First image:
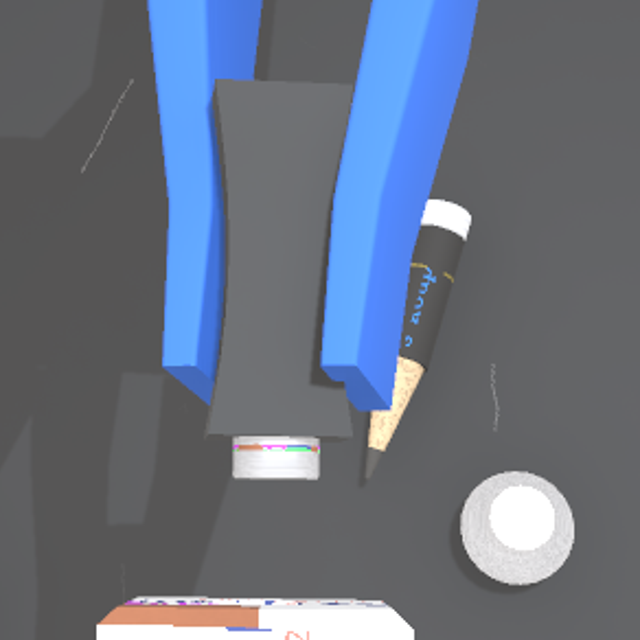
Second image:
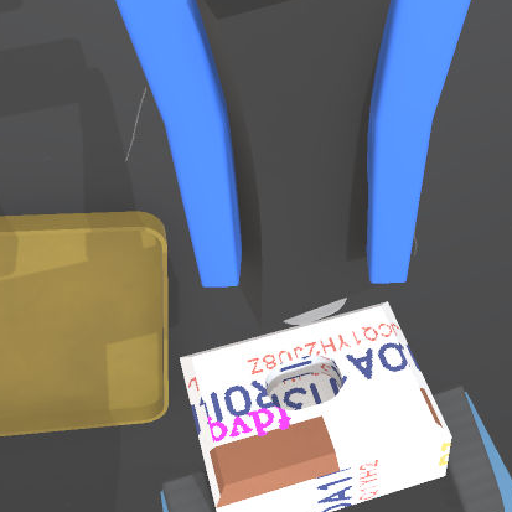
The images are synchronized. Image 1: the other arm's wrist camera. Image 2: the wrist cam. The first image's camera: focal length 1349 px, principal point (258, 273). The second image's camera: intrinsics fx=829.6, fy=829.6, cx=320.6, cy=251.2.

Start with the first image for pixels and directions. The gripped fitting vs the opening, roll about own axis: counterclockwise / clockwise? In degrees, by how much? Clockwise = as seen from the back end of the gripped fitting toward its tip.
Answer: 6.6 deg counterclockwise
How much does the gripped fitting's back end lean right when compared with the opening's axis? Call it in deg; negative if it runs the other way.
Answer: 0.0
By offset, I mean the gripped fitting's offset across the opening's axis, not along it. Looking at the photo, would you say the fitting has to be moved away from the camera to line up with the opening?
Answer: No
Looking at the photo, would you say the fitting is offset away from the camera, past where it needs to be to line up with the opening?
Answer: Yes
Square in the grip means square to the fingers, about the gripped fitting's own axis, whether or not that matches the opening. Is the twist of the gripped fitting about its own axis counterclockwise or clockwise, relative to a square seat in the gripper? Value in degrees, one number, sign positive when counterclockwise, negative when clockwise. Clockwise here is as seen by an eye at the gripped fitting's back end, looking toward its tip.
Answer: 22.8
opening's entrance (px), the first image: (254, 602)
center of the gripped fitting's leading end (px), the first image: (275, 478)
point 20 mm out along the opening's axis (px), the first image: (256, 457)
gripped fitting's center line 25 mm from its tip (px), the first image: (277, 307)
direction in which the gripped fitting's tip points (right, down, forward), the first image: [-0.01, 0.98, -0.19]
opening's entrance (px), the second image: (303, 381)
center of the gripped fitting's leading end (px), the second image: (308, 299)
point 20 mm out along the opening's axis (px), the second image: (297, 310)
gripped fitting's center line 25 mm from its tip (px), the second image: (300, 185)
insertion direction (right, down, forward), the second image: [0.03, 0.67, 0.74]
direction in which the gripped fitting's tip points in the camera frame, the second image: [0.03, 0.67, 0.74]
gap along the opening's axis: 17 mm
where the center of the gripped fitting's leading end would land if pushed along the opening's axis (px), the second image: (312, 360)
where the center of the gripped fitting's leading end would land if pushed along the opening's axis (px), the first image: (274, 601)
